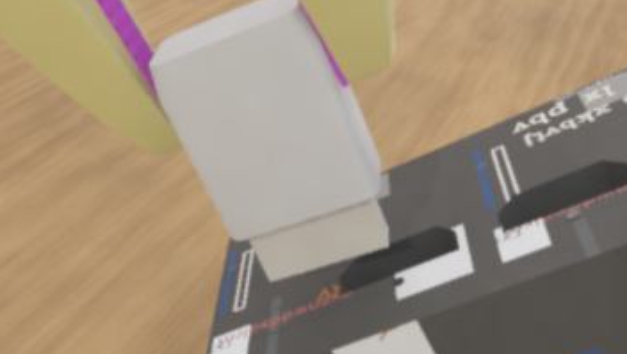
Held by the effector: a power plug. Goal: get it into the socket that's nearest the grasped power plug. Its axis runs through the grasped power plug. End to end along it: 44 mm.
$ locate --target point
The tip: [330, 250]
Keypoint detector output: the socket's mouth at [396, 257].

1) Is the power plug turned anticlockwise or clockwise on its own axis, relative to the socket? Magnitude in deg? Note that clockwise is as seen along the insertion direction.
2° clockwise
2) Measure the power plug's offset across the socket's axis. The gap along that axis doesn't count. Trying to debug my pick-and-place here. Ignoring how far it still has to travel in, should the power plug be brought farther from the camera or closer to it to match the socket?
Closer
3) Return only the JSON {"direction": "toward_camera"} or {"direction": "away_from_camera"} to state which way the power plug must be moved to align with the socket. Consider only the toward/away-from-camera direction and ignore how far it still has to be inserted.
{"direction": "toward_camera"}
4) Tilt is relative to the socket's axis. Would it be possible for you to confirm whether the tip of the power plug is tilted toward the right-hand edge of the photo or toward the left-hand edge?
It is tilted toward the left-hand edge.
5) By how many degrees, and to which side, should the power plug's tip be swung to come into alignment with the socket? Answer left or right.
4 degrees, right
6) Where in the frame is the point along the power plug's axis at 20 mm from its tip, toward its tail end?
[286, 155]
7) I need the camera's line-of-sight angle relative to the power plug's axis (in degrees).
61
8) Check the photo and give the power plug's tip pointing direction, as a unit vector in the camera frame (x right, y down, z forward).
[0.39, 0.78, 0.49]
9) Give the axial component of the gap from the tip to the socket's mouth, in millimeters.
6.4
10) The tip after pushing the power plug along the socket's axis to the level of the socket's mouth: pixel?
[345, 277]
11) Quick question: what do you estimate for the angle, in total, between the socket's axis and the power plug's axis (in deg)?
4
